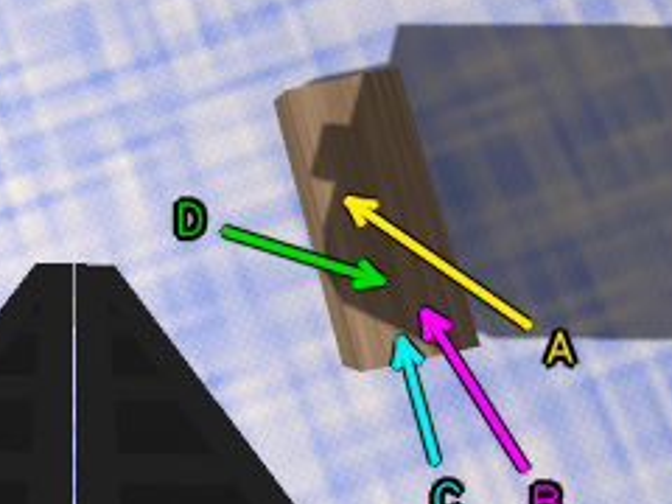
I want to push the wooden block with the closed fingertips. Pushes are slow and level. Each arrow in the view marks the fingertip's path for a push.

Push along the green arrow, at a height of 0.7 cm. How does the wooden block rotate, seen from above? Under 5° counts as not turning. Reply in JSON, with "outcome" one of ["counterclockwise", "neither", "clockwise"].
{"outcome": "counterclockwise"}
